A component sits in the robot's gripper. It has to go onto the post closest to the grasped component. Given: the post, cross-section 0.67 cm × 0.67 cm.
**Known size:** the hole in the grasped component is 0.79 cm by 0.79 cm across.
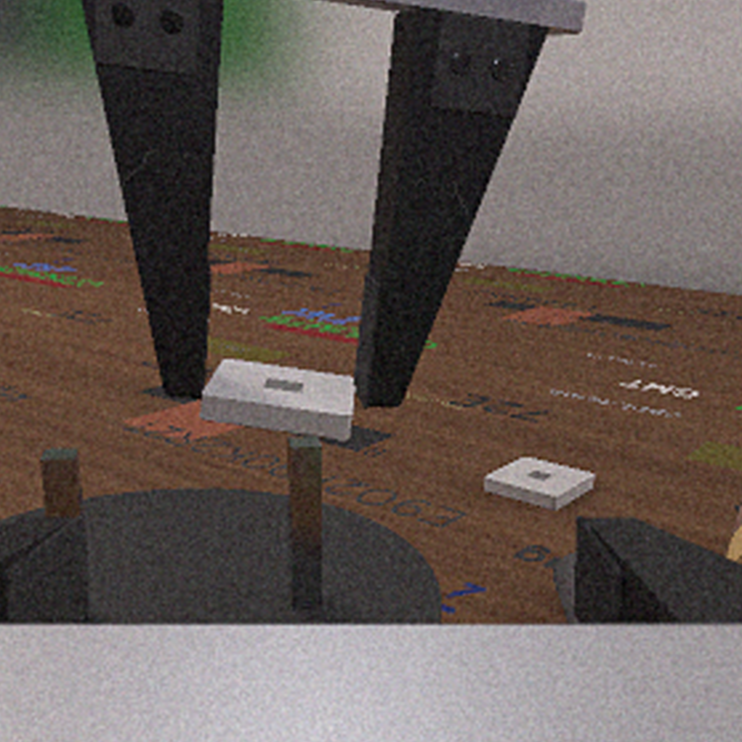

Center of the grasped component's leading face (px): (281, 409)
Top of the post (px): (304, 442)
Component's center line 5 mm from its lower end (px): (283, 387)
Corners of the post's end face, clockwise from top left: (287, 438), (317, 436), (322, 446), (290, 447)
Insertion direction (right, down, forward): [-0.03, 0.95, 0.30]
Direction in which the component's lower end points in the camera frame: [-0.16, 0.94, 0.30]
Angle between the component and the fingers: 2.5°
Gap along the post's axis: 7 mm
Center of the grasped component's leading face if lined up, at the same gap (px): (304, 409)
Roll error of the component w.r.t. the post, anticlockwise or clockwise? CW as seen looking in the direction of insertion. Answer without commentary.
Clockwise
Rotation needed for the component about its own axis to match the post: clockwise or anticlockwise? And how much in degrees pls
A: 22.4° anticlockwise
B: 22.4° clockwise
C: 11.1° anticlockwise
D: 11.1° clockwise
C
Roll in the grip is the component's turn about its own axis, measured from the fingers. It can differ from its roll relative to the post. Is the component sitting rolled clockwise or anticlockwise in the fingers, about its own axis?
Clockwise
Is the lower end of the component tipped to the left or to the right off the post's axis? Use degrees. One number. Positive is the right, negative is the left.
-7.6
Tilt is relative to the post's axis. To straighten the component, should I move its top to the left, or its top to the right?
Top to the left
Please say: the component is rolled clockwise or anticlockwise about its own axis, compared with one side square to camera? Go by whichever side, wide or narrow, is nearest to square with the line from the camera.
Clockwise
